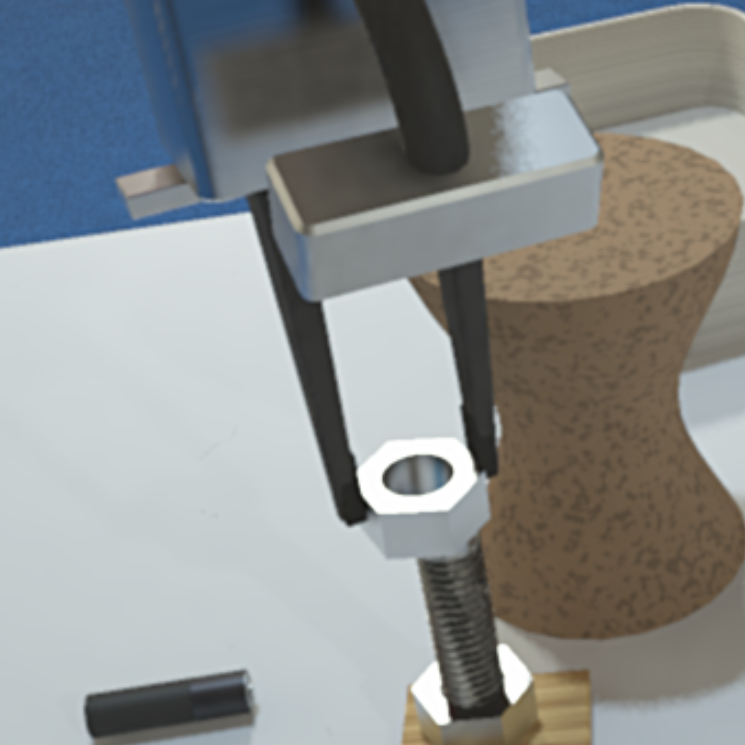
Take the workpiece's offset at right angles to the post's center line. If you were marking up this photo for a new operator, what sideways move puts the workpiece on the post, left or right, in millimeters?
Right, 5.2 mm
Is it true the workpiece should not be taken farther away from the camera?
No
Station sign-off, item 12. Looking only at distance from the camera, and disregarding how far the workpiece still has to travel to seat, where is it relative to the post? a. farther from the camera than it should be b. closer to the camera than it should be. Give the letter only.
b
